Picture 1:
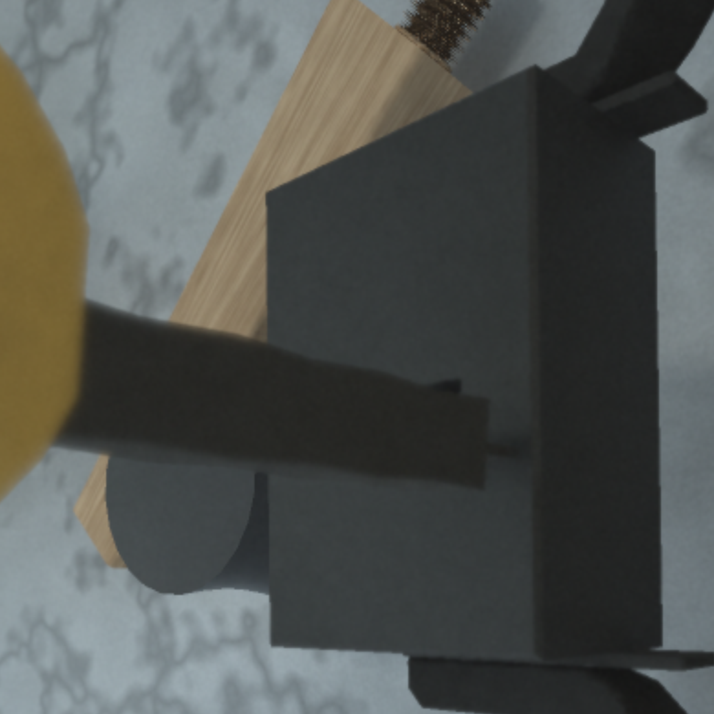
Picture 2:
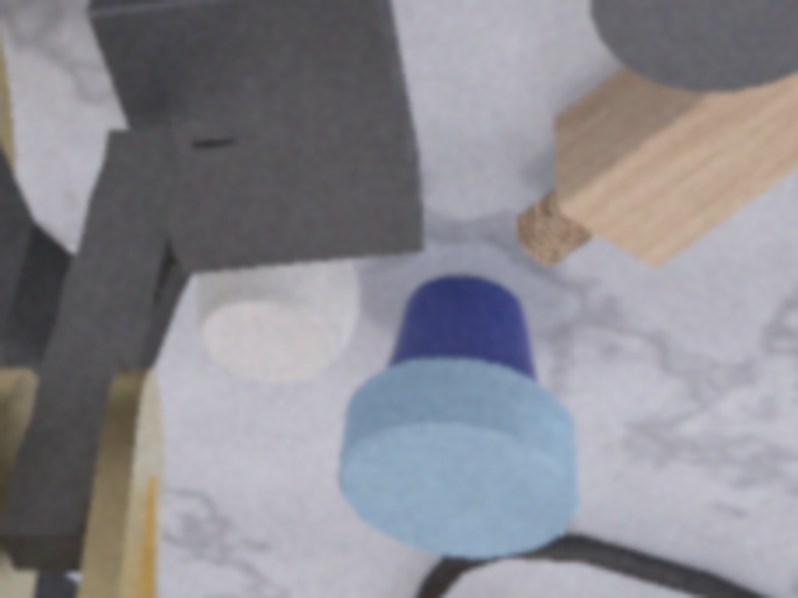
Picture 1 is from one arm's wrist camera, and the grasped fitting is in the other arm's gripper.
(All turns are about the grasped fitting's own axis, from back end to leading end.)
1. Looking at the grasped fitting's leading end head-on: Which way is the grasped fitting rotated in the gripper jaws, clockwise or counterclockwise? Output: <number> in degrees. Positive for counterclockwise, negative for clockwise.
-5.3
